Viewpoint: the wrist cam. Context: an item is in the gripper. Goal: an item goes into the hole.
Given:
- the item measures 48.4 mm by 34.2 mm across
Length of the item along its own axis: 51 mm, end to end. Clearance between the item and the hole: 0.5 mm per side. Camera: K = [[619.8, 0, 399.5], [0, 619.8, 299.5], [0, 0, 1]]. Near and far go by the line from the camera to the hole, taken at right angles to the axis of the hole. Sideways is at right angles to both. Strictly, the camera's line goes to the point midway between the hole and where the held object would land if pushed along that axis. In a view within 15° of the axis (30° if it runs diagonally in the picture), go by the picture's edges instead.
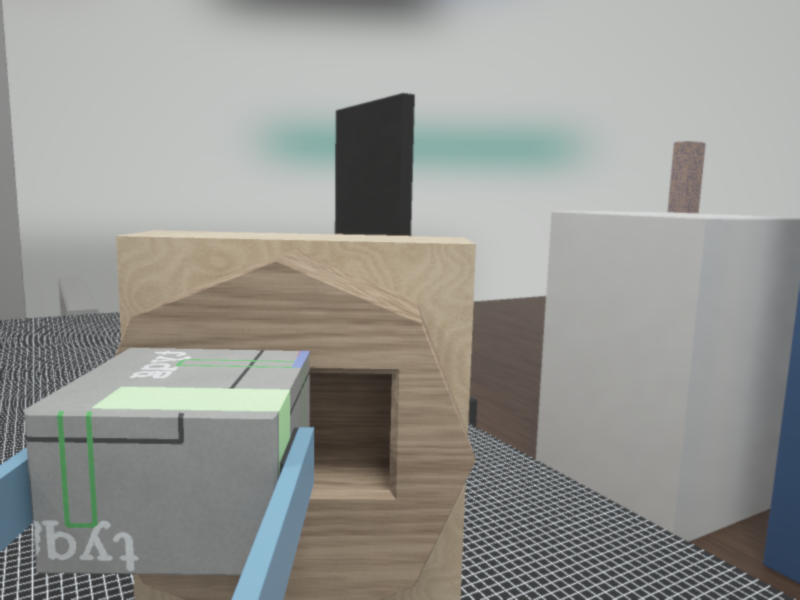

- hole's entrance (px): (303,434)
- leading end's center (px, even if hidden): (222,408)
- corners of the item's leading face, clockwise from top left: (134,349), (307,353), (307,465), (139,463)
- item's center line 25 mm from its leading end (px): (194,444)
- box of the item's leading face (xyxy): [134, 349, 307, 465]
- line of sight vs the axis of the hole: 23 degrees
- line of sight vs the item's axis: 24 degrees
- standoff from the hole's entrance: 2 mm
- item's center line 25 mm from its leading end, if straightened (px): (194,444)
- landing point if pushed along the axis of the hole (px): (224,406)
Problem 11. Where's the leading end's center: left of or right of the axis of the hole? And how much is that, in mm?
23 mm left
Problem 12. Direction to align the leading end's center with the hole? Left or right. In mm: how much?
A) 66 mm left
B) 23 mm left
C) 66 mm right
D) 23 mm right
D
